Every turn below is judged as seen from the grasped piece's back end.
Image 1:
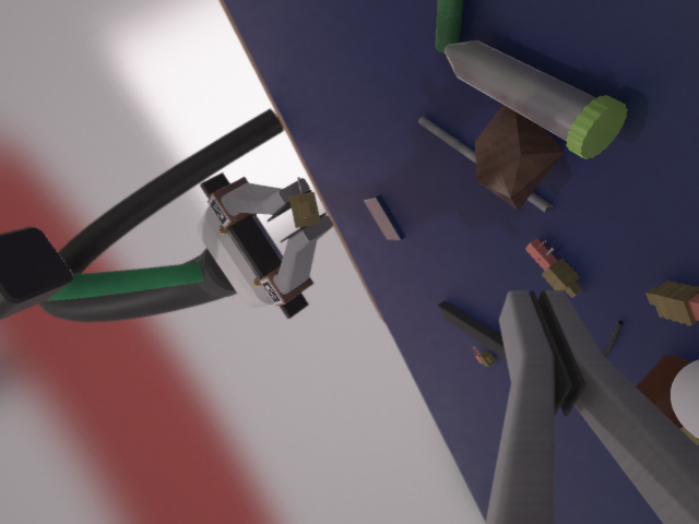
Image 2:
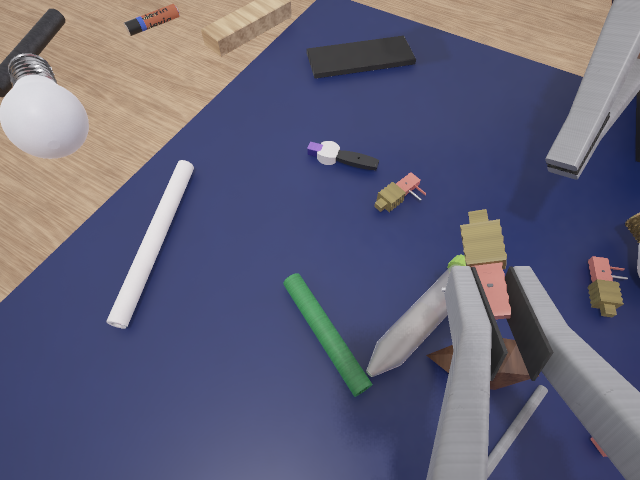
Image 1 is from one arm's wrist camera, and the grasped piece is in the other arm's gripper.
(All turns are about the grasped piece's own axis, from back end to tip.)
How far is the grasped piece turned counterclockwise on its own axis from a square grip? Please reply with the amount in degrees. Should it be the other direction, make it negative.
20.9
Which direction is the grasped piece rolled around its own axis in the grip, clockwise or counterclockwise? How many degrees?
Counterclockwise, 20.9°
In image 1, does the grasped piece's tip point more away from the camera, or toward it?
Toward
